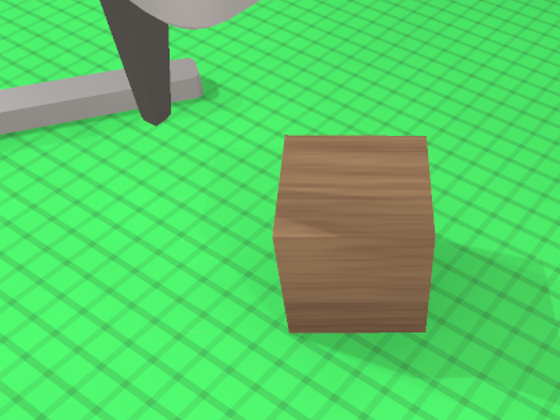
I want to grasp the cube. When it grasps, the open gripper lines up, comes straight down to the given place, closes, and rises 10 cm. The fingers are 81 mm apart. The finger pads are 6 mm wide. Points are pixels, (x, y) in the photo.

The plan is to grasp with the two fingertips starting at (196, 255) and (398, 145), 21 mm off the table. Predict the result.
It slips out as the fingers close.
